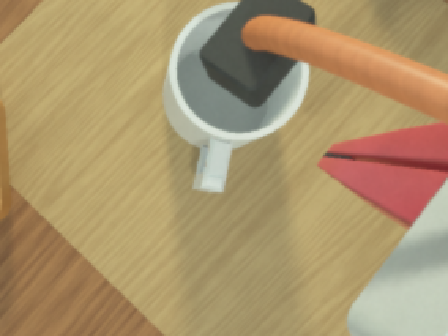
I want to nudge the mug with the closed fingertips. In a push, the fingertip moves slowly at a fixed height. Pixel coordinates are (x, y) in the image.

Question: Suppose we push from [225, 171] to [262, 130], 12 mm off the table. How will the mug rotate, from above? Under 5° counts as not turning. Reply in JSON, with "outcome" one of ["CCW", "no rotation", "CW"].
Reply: {"outcome": "CCW"}
